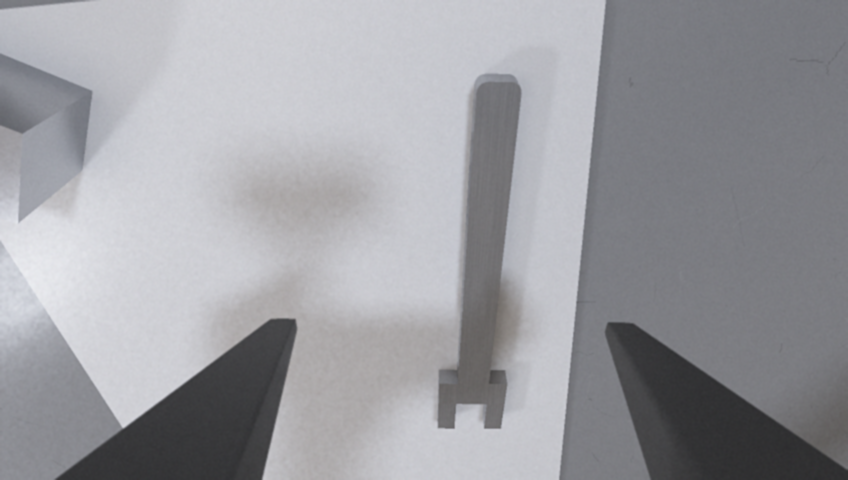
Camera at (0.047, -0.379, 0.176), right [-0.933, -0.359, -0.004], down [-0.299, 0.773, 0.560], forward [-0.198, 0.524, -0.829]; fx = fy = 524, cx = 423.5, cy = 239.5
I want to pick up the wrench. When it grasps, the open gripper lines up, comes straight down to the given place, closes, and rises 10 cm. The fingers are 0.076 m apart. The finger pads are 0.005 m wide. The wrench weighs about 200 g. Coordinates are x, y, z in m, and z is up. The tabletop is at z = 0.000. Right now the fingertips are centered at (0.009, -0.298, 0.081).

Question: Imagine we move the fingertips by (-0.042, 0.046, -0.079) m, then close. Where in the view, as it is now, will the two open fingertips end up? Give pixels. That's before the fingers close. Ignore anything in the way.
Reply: (403, 296) and (579, 299)

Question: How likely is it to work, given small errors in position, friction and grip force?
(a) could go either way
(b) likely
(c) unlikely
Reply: b
